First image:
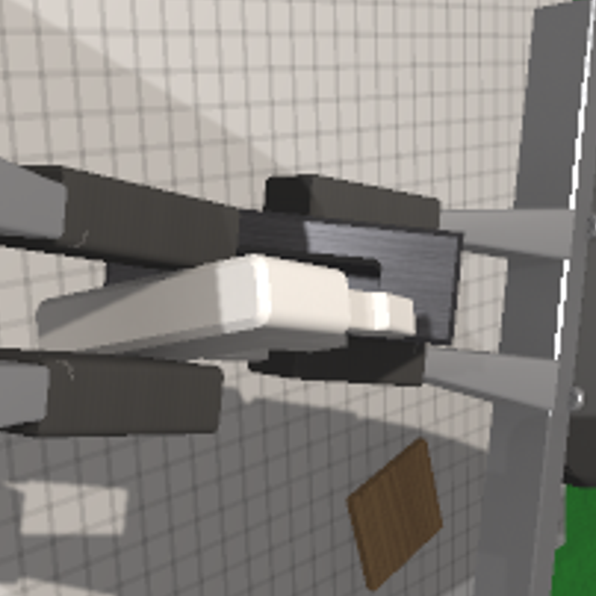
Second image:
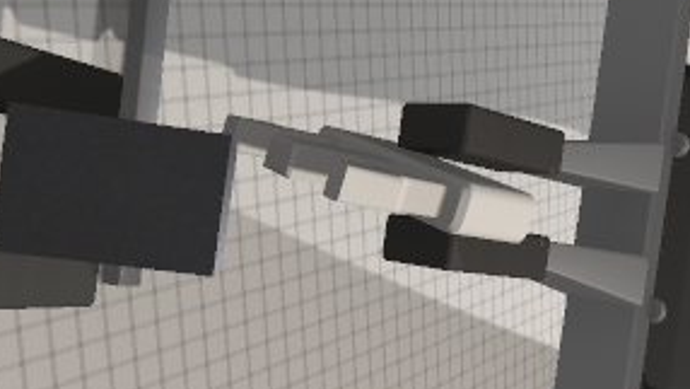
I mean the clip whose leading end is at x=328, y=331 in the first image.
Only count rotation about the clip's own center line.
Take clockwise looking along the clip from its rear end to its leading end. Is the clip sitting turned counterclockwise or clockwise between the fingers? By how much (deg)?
13° counterclockwise
